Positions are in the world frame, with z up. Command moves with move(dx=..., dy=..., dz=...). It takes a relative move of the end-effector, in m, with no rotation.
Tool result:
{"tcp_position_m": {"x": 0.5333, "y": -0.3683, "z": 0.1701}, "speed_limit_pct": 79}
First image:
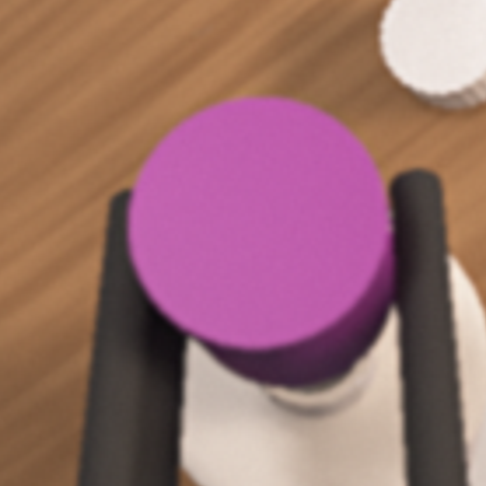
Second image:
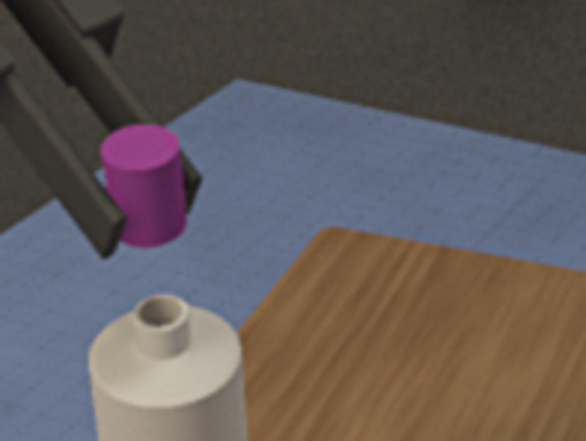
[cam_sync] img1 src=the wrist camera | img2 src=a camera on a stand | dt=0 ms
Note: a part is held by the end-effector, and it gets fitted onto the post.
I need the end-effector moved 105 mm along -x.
move(dx=-0.1050, dy=0.0000, dz=0.0000)

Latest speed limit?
79%
